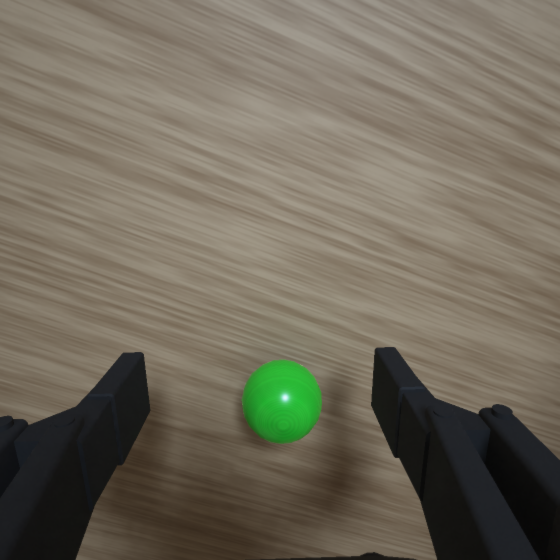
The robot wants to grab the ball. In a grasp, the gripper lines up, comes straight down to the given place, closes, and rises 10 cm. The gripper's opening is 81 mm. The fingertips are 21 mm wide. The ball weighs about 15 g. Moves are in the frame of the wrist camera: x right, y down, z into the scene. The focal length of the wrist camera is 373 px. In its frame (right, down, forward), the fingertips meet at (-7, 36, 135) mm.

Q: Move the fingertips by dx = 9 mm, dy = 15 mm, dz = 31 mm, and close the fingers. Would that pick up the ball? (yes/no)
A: yes

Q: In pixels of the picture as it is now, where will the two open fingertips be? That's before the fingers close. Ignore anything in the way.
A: (193, 396) and (376, 392)

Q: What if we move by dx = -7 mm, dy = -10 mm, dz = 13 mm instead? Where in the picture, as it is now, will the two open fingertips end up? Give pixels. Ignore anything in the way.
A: (141, 347) and (346, 343)
